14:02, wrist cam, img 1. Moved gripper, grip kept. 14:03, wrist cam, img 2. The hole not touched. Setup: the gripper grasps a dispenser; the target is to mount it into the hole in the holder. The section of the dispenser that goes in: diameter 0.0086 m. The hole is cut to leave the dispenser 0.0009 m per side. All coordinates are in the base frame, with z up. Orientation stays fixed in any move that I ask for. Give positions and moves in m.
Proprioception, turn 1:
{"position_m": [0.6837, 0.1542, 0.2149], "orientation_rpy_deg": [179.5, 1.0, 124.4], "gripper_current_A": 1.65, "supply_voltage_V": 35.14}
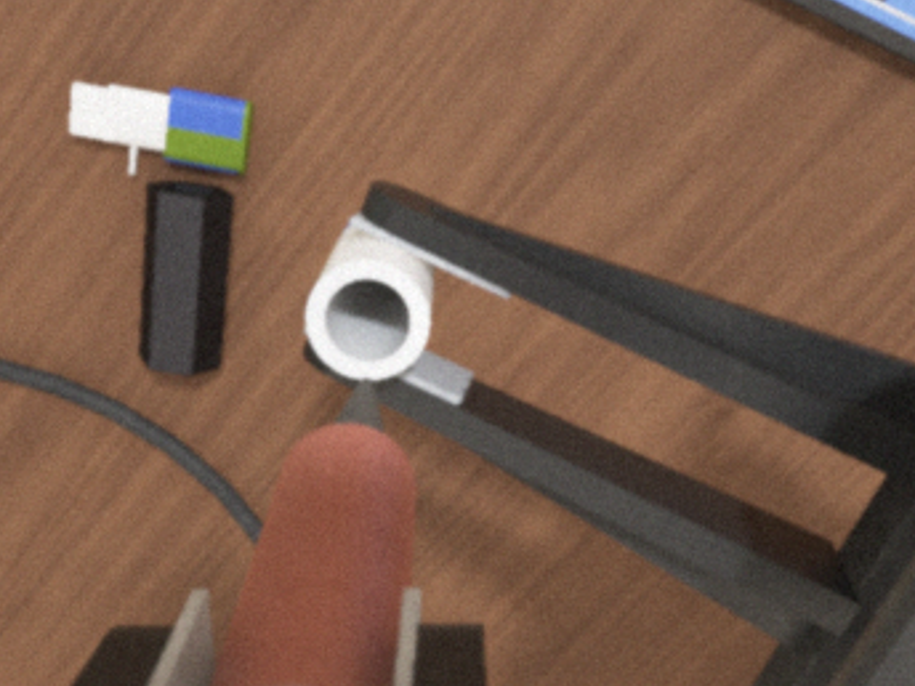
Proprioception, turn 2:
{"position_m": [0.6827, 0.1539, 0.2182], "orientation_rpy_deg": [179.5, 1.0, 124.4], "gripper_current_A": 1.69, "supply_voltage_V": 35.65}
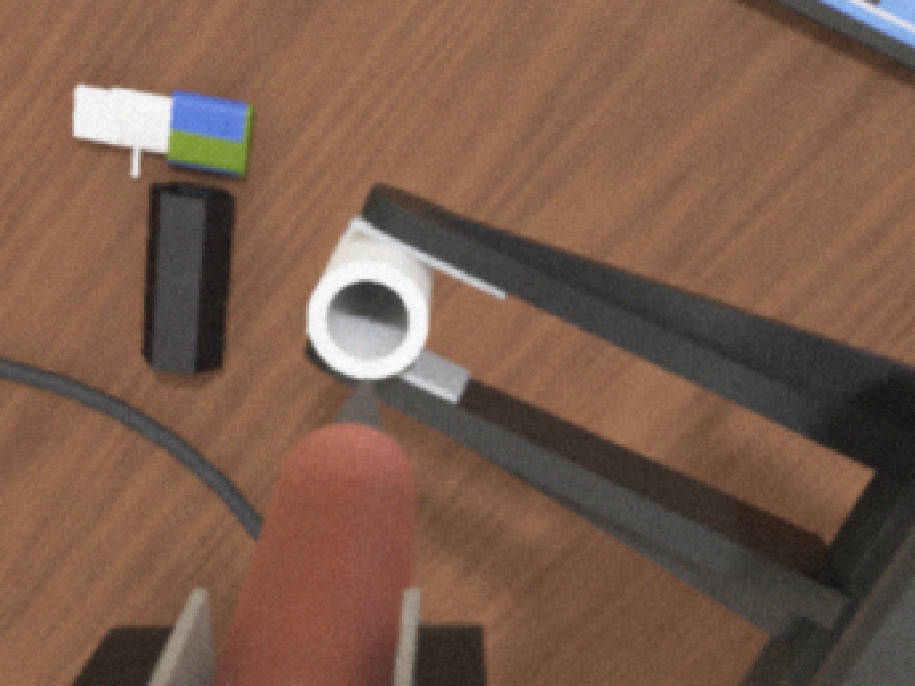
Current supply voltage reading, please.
35.65 V
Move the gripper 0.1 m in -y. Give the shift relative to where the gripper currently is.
[0.0000, -0.1000, 0.0000]
